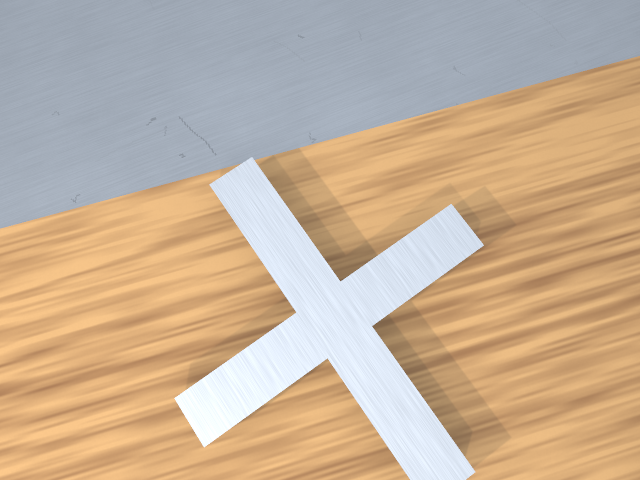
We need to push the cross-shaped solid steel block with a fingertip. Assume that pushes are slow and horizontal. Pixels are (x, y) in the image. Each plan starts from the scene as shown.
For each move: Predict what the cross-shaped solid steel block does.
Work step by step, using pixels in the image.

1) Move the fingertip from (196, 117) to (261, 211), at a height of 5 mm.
Center of mass: (333, 319)
Looking along the push, its line passes 1 mm left of the center of mass.
That leaves almost no lever to turn it.
Answer: It slides along with almost no turn.

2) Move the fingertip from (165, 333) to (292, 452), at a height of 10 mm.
Center of mass: (333, 319)
Looking along the push, its line passes 52 mm right of the center of mass.
Pushing on the right turns it counterclockwise.
Answer: It slides, and turns counterclockwise by about 35° (seen from above).
